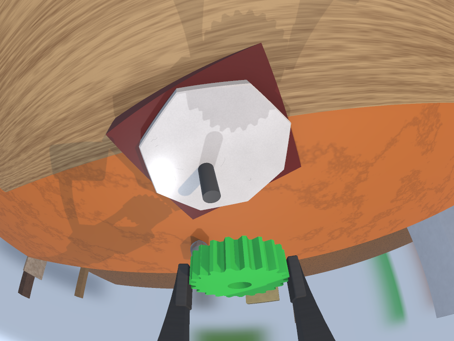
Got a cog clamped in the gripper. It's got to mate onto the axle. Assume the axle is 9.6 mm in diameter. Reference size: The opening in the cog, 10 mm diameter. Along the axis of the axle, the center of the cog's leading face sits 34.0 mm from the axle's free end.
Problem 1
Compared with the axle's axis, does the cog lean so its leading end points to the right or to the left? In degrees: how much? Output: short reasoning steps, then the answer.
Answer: Leading end at (237, 259)
10 mm back along its center line: (239, 279)
If it were straight, that would be at (243, 279)
The difference has a component of 4.2 px to the left
At about 2.37 px/mm, that's 4.2 / 2.37 = 1.8 mm
Its tail end leans asin(1.8 / 10) = 10° that way, so its leading end points to the right
Answer: 10° right
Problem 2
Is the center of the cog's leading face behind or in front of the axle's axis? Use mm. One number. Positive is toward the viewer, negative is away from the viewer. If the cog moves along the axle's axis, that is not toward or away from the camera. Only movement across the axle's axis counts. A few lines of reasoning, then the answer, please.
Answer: Leading end at (237, 259), axle at (211, 197)
Gap along the axis ≈ 34.0 mm
Pushed straight on, it lands at (222, 203)
Its miss has a component of 8.5 px away from the viewer
Scale that way ≈ 1.22 px/mm
Offset = 8.5 / 1.22 = 7.0 mm
Answer: -7.0
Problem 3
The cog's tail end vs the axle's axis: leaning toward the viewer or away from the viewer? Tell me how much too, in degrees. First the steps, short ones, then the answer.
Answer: If it were straight, the cog would be seen about 67° from end-on
It's seen about 66° from end-on
Its tail end leans 67 - 66 = 1° toward the viewer, so its leading end points away from the viewer
Answer: 1° toward
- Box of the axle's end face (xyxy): [202, 190, 220, 203]
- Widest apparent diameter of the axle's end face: 18 px
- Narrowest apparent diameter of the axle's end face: 12 px
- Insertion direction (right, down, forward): [-0.22, -0.64, 0.73]
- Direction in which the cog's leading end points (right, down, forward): [-0.04, -0.66, 0.75]
